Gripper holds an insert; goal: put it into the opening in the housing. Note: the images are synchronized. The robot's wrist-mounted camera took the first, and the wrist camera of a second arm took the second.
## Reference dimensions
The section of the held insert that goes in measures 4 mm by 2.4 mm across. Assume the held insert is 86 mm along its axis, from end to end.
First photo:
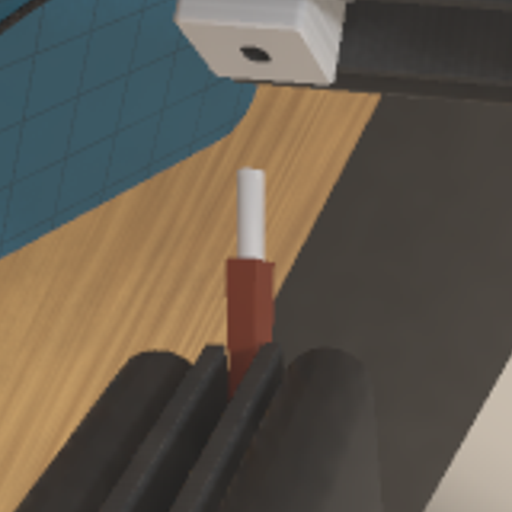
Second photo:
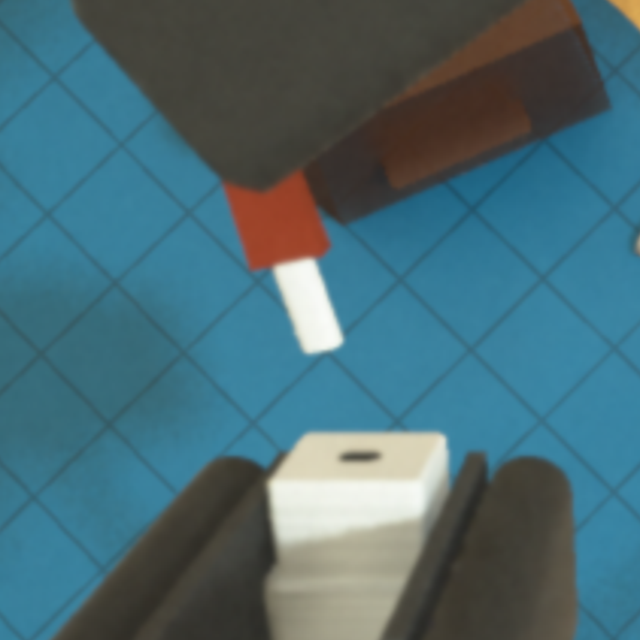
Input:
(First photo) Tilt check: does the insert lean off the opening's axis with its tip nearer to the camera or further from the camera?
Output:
nearer

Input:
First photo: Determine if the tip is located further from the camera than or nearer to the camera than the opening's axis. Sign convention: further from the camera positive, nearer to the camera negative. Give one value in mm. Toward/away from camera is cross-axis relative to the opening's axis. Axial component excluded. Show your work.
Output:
The first photo: tip at [250, 171], opening at [256, 54]
The second photo: tip at [323, 346], opening at [359, 456]
Let g be the gap along the axis, d the offset away from the first photo's camera, and s the offset to the right in the first photo
s ≈ 1.4 mm
In the first photo it looks 12.1 mm out along the axis: 0.93 g + 0.36 d = 12.1
In the second photo it looks -2.5 mm across the axis (right is positive): -0.83 d - 0.56 s = -2.5
Solving: g = 12.2 mm, d = 2.1 mm
Answer: 2.1

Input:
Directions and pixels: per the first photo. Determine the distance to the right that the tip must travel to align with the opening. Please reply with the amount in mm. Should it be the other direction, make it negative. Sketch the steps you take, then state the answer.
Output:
Tip at [250, 171], opening at [256, 54]
Gap along the axis ≈ 12.2 mm
Pushed straight in, it lands at [268, 64]
Its miss has a component of 13.6 px to the right
Scale that way ≈ 9.63 px/mm
Offset = 13.6 / 9.63 = 1.4 mm
Answer: -1.4
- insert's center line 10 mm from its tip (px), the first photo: [250, 265]
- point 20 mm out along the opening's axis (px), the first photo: [225, 234]
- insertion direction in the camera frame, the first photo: [0.10, -0.96, 0.25]
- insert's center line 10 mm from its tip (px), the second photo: [289, 253]
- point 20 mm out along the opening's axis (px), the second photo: [341, 268]
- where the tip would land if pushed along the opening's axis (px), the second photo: [334, 459]
